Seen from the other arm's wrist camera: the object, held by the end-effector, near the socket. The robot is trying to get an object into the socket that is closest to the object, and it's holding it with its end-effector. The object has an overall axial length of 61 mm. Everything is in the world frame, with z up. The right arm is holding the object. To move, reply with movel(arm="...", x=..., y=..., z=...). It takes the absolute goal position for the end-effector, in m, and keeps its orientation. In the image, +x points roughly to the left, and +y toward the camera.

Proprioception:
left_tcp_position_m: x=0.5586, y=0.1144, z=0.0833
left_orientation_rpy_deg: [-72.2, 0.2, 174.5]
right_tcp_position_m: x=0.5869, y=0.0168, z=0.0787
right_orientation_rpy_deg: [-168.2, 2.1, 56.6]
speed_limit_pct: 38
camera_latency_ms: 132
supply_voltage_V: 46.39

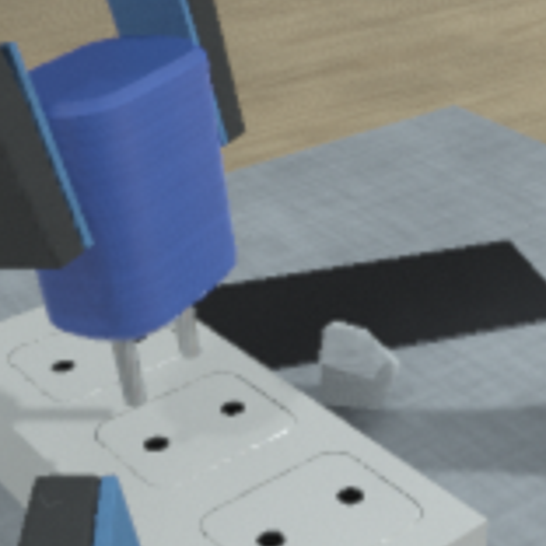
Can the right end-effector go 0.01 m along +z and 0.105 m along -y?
movel(arm="right", x=0.5869, y=-0.0882, z=0.0887)

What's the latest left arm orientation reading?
[-72.2, 0.2, 174.5]
